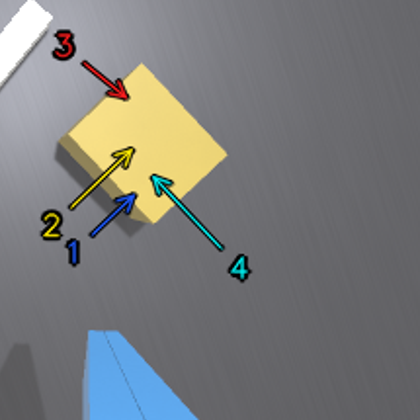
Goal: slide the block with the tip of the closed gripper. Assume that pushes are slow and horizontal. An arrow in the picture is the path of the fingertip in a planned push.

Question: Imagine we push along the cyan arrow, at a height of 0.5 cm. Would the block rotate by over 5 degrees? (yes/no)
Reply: no
